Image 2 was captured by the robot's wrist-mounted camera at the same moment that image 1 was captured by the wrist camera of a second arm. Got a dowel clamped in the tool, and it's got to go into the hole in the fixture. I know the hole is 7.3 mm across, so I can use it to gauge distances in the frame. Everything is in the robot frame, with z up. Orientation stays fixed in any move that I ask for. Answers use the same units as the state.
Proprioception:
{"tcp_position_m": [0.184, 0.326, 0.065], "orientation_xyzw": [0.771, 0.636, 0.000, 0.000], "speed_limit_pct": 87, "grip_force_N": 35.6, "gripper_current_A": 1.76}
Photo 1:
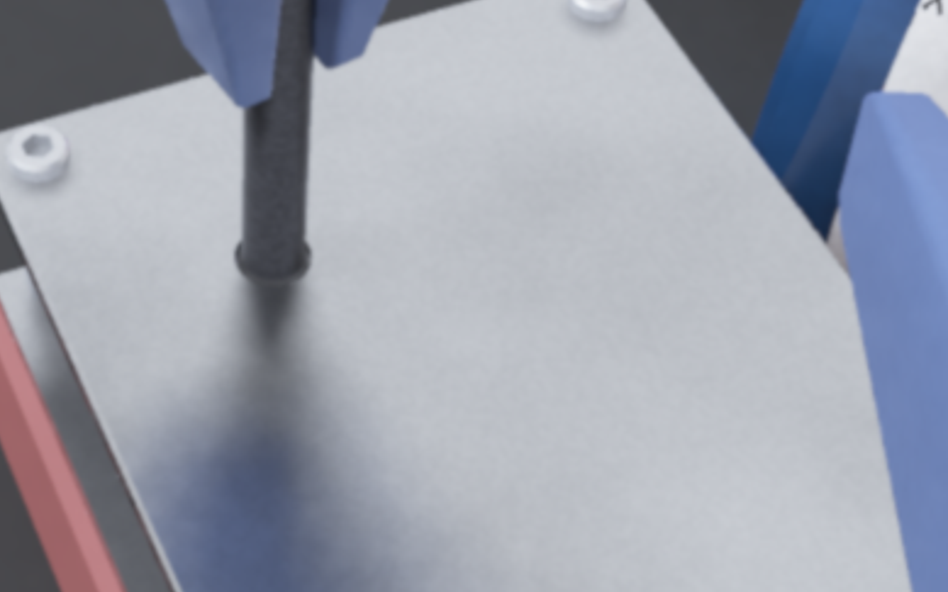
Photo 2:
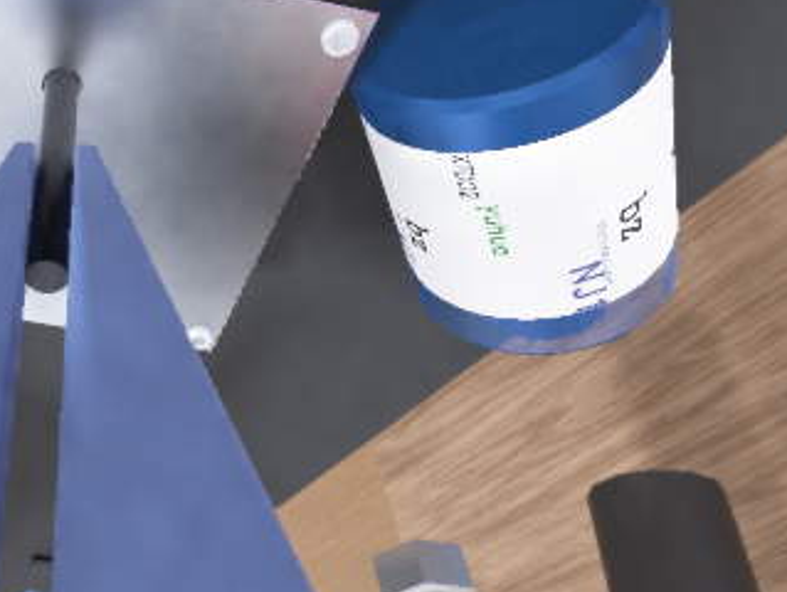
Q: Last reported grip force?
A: 35.6 N
